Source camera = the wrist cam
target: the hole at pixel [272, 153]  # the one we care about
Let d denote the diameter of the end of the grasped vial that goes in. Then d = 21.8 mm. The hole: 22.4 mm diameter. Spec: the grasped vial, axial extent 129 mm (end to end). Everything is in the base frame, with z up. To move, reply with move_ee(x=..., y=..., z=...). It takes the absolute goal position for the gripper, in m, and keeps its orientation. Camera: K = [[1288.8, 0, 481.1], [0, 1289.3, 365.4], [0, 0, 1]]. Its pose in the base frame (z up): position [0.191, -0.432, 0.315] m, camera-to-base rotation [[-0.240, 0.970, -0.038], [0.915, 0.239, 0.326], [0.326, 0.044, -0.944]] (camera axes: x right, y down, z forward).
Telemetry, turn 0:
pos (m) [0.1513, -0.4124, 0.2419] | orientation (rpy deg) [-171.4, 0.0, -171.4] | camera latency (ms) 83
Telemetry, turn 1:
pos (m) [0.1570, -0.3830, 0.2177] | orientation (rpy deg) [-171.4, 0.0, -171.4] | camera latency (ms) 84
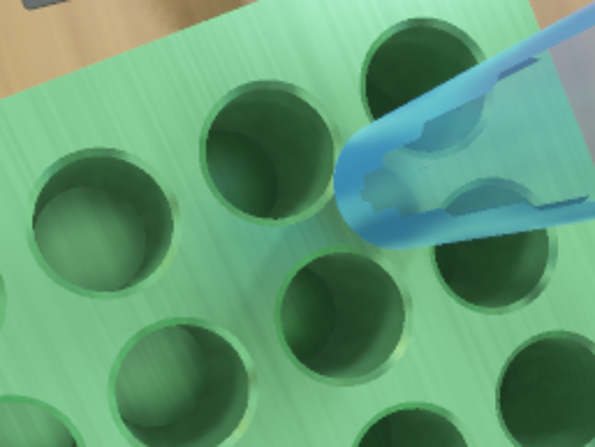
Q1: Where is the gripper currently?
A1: [0.1570, -0.3830, 0.2177]
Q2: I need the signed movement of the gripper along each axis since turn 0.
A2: [0.0057, 0.0294, -0.0242]
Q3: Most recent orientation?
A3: [-171.4, 0.0, -171.4]
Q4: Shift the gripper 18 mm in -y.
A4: move_ee(x=0.1570, y=-0.4010, z=0.2177)
